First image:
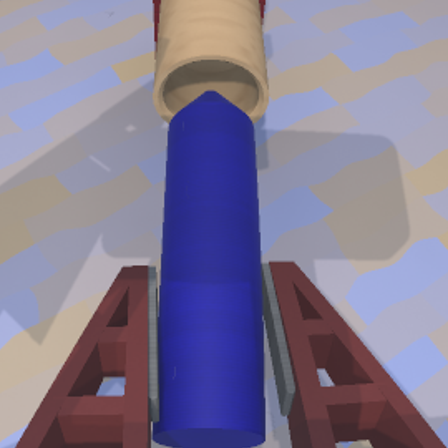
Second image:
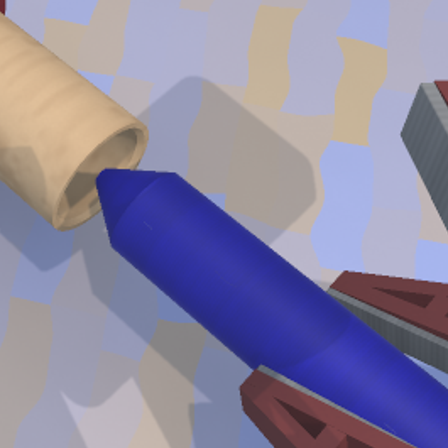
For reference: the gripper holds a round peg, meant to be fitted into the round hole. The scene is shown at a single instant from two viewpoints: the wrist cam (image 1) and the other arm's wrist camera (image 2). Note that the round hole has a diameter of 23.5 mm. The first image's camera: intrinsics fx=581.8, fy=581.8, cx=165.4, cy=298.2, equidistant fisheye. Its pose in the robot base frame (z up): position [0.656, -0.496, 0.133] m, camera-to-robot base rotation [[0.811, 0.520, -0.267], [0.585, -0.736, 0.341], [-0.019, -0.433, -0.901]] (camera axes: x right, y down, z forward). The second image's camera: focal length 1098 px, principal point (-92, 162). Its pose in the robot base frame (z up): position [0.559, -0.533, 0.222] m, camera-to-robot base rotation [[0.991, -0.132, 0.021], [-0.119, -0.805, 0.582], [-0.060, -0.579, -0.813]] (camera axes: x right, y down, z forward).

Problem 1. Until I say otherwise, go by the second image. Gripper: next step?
It's lined up and straight, so slide it straight in.
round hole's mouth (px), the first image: (211, 98)
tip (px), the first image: (210, 96)
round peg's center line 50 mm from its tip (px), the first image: (211, 279)
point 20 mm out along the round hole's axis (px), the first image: (211, 161)
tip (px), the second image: (102, 175)
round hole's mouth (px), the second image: (101, 178)
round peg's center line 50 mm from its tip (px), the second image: (299, 339)
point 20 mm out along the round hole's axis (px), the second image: (174, 239)
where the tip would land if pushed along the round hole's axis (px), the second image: (101, 175)
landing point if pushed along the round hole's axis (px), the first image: (210, 95)
